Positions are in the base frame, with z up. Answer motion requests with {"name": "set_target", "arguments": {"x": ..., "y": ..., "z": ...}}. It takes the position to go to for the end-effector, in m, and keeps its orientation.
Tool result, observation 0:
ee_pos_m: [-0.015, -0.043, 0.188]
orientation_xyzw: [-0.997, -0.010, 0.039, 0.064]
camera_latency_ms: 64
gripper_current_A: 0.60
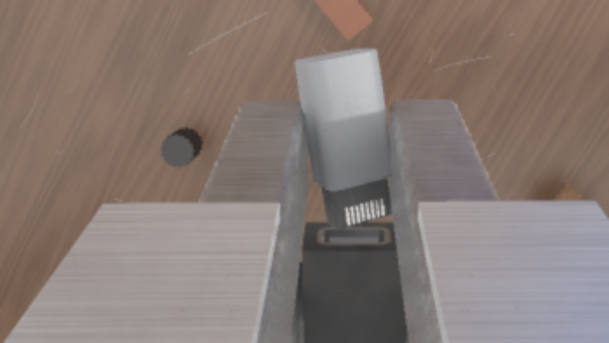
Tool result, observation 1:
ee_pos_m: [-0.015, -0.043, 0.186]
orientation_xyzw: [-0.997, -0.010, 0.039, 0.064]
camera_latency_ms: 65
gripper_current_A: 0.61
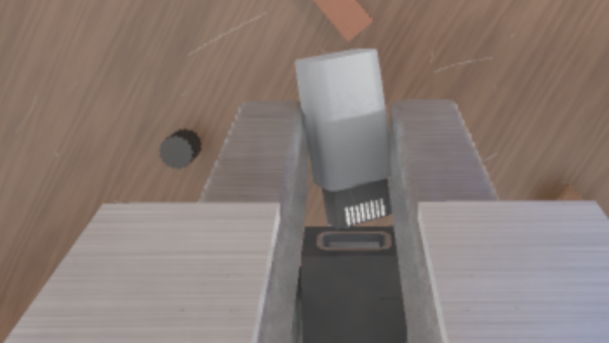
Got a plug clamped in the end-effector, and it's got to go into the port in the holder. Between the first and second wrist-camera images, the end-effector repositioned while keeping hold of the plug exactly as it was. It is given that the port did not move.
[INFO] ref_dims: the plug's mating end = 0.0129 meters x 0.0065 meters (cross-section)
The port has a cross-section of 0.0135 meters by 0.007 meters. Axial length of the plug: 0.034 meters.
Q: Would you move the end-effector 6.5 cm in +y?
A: {"name": "set_target", "arguments": {"x": -0.015, "y": 0.022, "z": 0.186}}
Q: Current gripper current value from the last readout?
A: 0.61 A
